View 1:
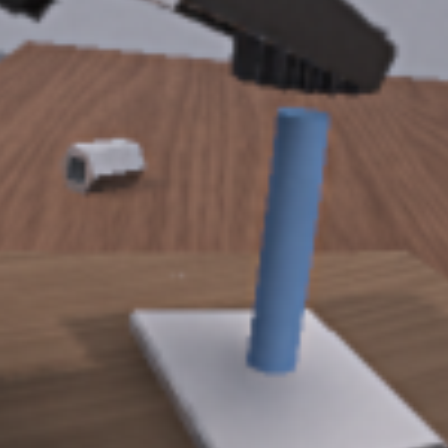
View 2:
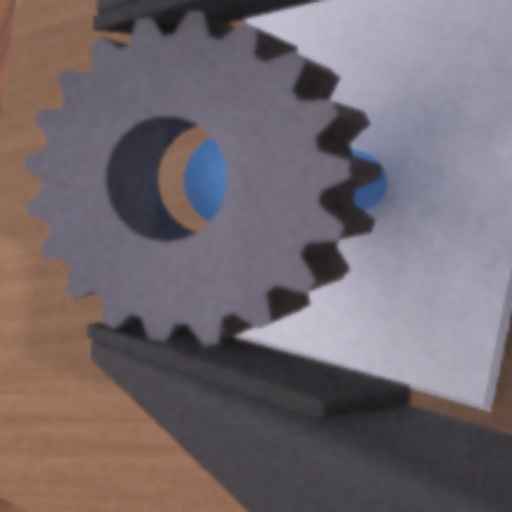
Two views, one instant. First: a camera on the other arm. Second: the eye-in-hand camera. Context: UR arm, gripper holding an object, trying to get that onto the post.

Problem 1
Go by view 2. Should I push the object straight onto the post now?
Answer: Yes. It's lined up and straight, so push it straight on.
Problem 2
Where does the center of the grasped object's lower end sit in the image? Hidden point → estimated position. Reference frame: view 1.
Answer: (305, 81)
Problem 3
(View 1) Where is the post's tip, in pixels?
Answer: (303, 113)
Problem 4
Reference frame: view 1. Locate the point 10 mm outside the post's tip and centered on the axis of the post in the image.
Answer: (308, 66)
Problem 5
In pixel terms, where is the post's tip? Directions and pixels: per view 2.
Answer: (230, 180)
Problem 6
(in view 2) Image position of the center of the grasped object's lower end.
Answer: (211, 179)
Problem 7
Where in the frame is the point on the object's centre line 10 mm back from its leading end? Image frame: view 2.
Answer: (173, 178)
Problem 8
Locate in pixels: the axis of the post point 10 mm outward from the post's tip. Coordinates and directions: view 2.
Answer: (196, 179)
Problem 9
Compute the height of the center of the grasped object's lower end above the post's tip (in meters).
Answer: 0.0069 m
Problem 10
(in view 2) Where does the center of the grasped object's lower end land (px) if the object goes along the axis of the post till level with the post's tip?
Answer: (234, 179)
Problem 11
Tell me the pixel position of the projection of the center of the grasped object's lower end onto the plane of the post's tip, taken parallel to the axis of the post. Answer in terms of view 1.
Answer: (302, 113)
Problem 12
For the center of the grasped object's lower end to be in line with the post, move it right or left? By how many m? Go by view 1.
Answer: right, 0.0003 m
